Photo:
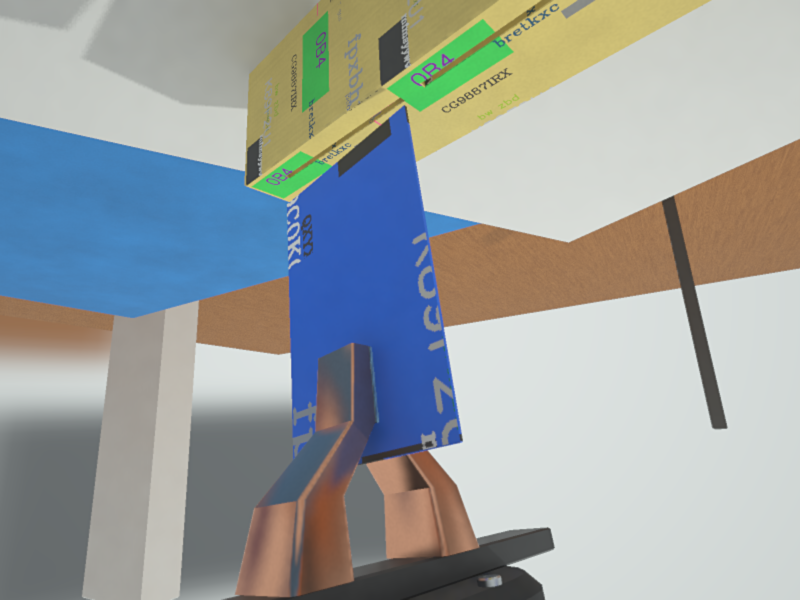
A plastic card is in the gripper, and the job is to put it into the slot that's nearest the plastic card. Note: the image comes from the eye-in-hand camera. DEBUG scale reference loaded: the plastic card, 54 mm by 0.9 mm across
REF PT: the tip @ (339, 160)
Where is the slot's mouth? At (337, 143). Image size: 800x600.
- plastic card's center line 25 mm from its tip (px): (345, 231)
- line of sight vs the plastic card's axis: 49°
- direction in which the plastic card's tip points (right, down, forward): [-0.12, -0.91, 0.40]
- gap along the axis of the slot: 8.3 mm
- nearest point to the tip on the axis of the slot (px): (338, 167)

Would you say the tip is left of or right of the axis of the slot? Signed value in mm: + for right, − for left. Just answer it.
+0.5

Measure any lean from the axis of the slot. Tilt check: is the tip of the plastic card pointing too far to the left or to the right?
left

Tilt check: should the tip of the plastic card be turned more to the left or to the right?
right

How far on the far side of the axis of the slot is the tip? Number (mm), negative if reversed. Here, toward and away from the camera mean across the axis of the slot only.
-3.7

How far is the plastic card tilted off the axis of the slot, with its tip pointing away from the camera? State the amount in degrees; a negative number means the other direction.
+9

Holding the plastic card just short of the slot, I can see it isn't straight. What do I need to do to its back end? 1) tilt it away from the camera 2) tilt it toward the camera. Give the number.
1
